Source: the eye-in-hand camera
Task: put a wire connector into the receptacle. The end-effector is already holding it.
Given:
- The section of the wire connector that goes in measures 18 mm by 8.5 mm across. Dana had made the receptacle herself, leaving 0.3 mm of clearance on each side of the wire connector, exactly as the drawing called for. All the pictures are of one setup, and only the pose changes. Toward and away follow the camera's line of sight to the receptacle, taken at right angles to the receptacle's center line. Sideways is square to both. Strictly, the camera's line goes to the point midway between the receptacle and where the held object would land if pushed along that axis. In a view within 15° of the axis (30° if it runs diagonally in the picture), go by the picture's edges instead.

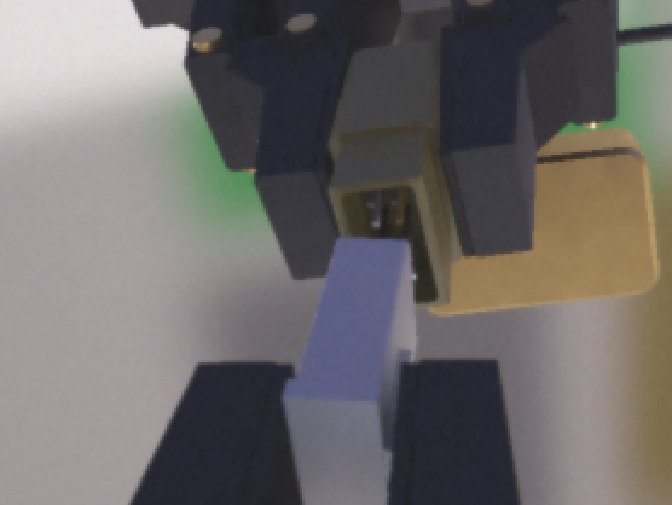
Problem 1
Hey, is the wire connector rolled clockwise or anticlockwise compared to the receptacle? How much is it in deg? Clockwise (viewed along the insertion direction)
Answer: Clockwise, 8 deg
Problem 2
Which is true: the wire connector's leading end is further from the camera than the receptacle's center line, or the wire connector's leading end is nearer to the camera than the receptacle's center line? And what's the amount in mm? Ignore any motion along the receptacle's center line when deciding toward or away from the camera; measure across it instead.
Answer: Further, 2 mm
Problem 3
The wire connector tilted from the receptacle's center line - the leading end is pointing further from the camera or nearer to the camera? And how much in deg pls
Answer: Nearer, 6 deg
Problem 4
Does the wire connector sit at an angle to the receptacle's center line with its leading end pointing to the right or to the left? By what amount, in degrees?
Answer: Right, 4 deg
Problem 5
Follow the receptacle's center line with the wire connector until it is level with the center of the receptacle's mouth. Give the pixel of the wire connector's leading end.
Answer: (383, 259)

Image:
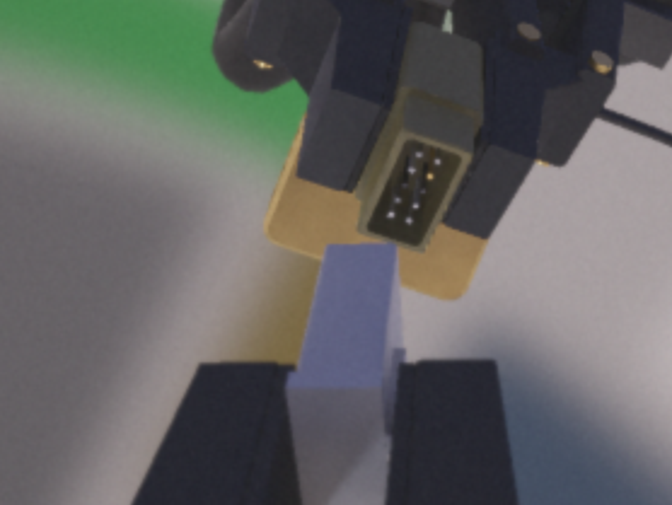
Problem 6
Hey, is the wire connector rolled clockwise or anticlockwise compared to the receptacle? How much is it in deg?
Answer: Anticlockwise, 23 deg
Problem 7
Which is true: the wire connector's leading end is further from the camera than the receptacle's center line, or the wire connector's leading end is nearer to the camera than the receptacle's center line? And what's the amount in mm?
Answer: Nearer, 5 mm
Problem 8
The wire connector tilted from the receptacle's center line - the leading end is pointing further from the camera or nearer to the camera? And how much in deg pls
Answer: 0 deg
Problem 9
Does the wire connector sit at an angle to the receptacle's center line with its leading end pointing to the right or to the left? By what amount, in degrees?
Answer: 0 deg
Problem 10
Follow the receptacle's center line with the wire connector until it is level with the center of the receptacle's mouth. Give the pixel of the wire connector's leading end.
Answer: (387, 166)

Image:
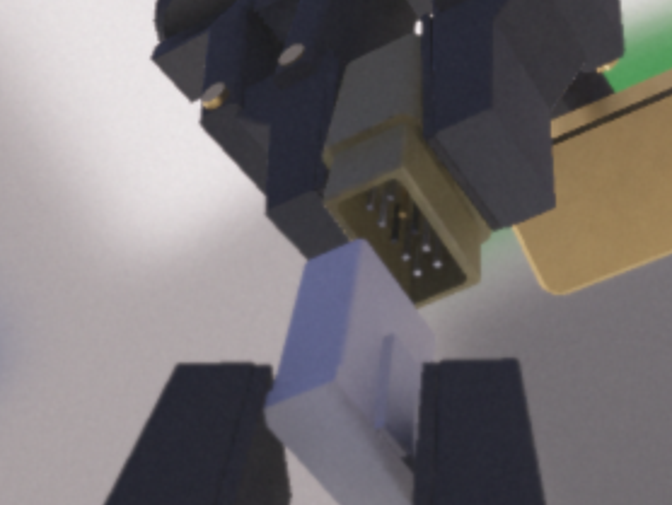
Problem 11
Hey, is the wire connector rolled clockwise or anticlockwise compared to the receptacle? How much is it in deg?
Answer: 0 deg
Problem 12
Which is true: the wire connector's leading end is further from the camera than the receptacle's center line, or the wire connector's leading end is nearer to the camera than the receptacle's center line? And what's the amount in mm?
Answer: Further, 4 mm
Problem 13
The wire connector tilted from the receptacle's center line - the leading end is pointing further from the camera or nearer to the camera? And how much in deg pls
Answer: 0 deg
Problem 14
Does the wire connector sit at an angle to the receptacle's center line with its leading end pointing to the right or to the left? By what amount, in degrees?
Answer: 0 deg
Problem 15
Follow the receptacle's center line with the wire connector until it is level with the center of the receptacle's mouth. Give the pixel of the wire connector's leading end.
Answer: (377, 265)

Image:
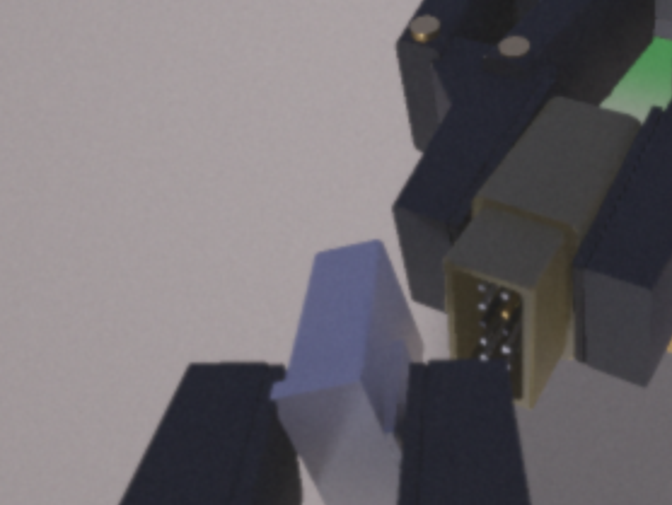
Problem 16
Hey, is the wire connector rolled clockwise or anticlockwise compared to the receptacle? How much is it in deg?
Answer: Anticlockwise, 15 deg
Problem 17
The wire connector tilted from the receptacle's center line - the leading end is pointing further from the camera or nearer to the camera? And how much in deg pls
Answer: Further, 17 deg
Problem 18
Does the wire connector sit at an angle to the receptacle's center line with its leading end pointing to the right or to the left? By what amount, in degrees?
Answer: Left, 22 deg
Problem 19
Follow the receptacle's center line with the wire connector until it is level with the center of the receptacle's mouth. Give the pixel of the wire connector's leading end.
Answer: (381, 287)

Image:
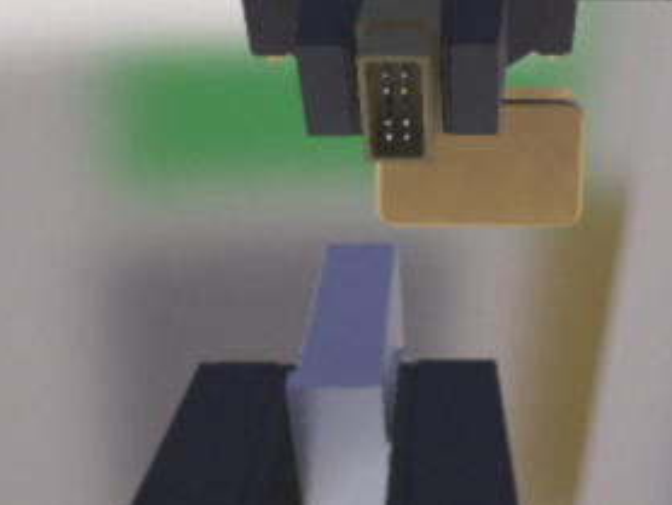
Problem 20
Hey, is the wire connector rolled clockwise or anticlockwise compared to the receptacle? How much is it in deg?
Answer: 0 deg
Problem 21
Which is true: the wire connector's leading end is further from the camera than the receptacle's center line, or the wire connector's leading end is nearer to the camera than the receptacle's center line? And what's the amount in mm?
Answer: 0 mm
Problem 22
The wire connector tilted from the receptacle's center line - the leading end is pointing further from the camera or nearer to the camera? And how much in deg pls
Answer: 0 deg
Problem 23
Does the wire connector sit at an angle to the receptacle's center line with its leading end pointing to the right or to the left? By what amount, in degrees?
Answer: 0 deg
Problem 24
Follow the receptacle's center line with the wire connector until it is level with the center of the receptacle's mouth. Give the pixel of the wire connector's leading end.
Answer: (395, 111)

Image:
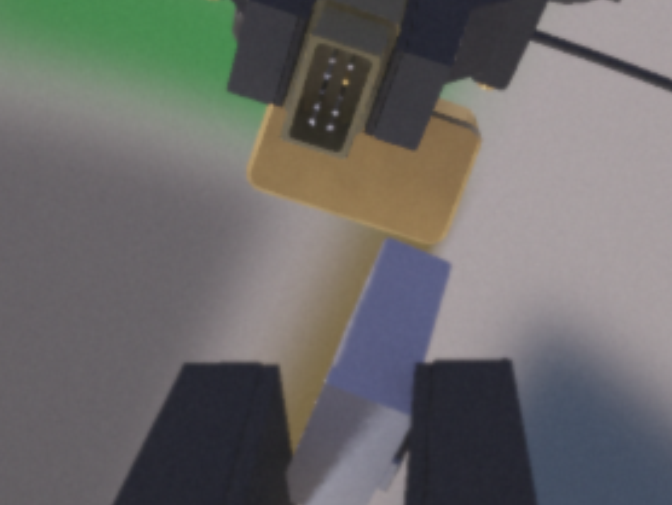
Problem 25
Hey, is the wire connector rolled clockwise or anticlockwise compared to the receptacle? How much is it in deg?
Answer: Clockwise, 1 deg
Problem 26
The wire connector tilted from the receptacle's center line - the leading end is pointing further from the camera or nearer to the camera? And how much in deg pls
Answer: Nearer, 3 deg
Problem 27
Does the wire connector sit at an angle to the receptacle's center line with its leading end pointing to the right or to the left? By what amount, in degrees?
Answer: Right, 7 deg
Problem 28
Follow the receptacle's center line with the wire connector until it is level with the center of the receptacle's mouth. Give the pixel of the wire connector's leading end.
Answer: (426, 121)

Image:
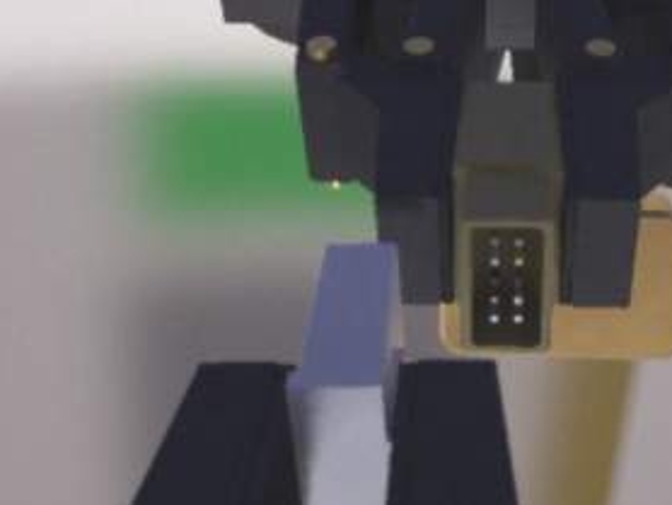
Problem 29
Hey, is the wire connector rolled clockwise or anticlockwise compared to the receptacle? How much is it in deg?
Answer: 0 deg
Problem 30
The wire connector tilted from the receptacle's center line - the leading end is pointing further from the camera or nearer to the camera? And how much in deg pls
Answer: Nearer, 2 deg
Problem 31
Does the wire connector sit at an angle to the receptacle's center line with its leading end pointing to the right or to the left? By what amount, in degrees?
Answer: Left, 2 deg
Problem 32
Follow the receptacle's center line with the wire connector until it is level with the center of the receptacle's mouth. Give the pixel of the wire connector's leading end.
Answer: (369, 283)

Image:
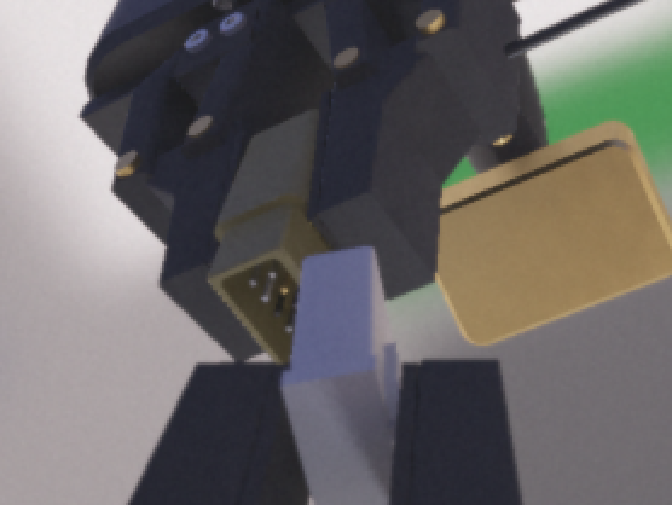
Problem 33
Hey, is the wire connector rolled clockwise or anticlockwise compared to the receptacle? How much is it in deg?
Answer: Clockwise, 19 deg
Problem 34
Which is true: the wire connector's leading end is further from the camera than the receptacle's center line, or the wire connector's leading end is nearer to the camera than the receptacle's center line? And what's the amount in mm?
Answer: Nearer, 11 mm
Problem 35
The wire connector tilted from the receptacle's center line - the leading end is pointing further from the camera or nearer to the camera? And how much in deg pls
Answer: Further, 5 deg
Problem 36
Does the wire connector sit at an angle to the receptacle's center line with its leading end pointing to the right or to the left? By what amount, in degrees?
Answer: Left, 5 deg
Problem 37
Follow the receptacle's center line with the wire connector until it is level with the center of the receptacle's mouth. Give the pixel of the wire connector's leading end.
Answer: (358, 265)
